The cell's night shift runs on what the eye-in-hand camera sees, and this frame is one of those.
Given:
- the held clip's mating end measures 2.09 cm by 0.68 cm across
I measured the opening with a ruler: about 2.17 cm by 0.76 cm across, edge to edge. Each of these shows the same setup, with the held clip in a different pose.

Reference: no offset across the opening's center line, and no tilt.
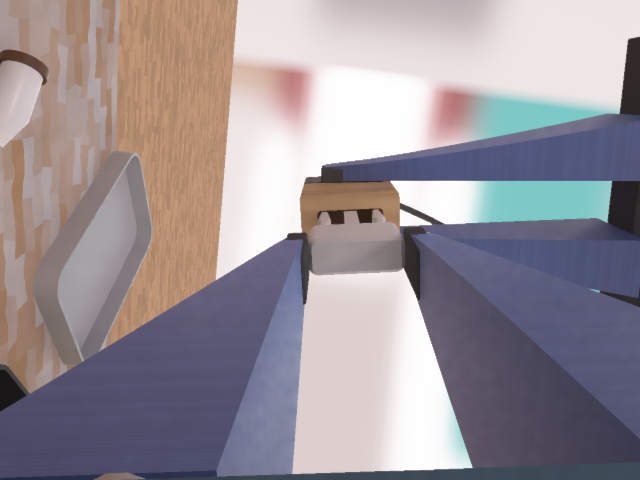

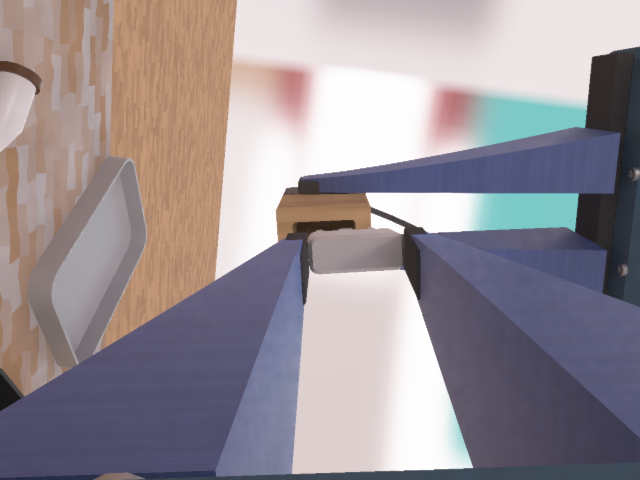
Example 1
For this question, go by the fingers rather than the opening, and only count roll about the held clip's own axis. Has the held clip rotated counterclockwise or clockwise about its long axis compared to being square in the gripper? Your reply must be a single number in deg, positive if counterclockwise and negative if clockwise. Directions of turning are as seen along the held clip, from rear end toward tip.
0
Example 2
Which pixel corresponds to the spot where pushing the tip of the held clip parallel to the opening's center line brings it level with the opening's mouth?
(344, 232)
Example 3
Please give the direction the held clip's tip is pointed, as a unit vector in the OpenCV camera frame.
[-0.03, -0.10, 1.00]

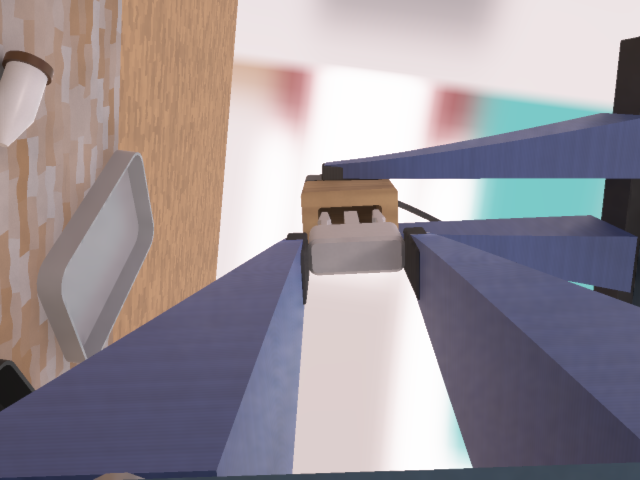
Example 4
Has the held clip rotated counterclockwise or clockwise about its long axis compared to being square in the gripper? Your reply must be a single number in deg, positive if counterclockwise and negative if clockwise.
0
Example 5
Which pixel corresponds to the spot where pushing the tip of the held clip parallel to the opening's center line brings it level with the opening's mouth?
(349, 217)
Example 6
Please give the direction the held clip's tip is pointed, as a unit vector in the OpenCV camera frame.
[0.02, -0.25, 0.97]

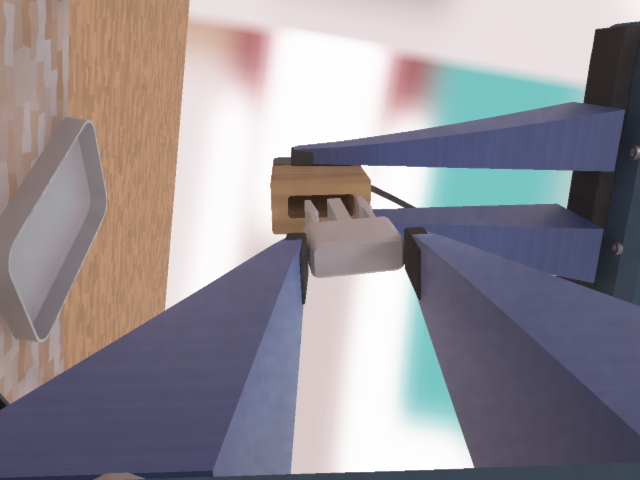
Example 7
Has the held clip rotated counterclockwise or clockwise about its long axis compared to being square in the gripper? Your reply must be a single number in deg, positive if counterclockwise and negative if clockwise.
-1
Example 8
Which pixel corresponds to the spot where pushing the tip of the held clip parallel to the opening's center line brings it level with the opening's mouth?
(333, 207)
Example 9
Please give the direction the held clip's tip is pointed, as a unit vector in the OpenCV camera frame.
[-0.13, -0.37, 0.92]

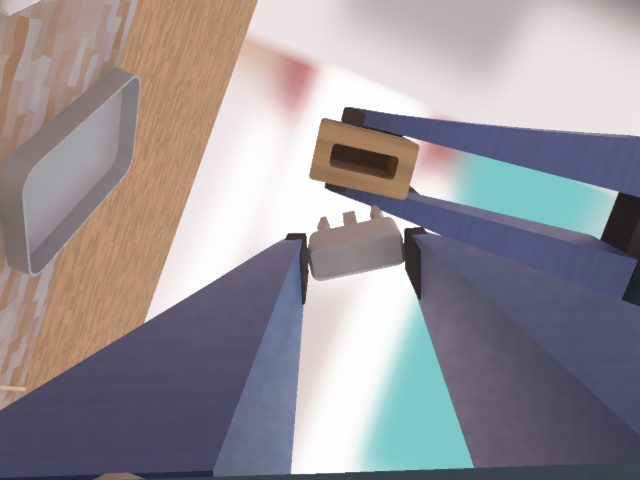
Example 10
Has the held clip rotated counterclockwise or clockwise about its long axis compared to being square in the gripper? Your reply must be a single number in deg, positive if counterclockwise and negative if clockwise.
+9
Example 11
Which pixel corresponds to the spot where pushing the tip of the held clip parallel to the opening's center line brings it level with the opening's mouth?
(350, 220)
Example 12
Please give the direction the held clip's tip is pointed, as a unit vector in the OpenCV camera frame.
[0.01, -0.25, 0.97]

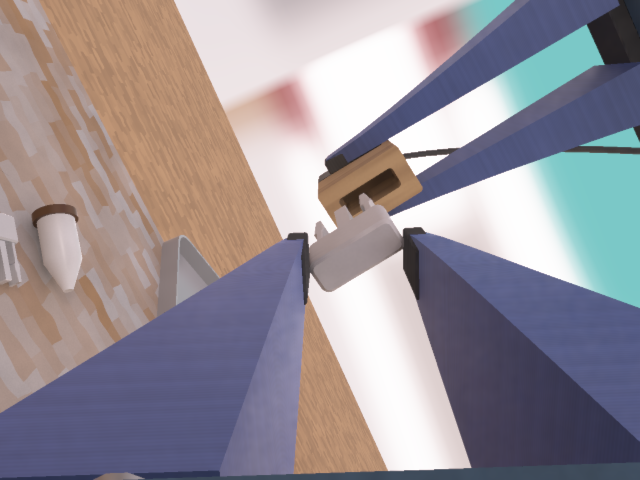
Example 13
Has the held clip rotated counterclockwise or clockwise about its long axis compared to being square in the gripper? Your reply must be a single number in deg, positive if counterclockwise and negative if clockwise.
+30
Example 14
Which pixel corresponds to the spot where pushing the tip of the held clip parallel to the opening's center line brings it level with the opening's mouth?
(343, 209)
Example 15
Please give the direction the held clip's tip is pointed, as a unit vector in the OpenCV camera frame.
[-0.03, -0.29, 0.96]

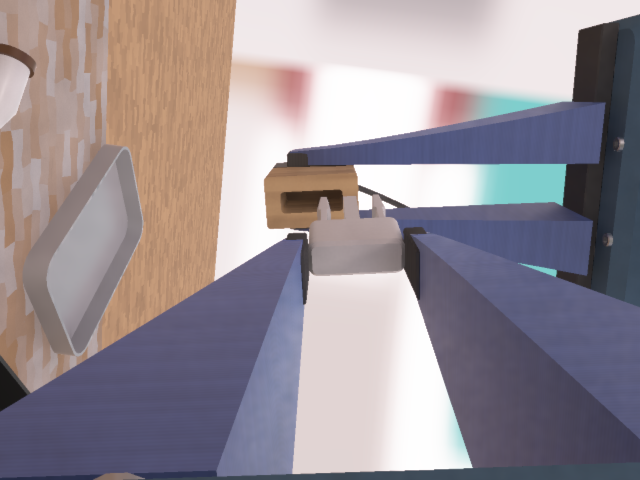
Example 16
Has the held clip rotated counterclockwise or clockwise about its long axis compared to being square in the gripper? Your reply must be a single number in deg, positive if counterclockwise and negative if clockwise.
0
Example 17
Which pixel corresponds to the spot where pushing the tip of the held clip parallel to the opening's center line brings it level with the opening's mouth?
(348, 198)
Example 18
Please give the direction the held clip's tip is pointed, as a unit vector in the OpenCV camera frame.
[0.01, -0.39, 0.92]

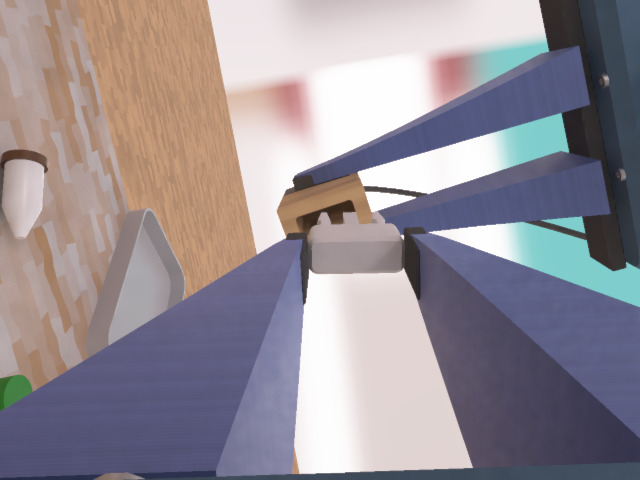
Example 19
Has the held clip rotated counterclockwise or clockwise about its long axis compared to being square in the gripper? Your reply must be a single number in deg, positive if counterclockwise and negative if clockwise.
-2
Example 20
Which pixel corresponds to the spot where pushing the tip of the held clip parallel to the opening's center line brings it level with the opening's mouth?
(347, 211)
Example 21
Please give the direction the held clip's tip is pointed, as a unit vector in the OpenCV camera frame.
[0.01, -0.24, 0.97]
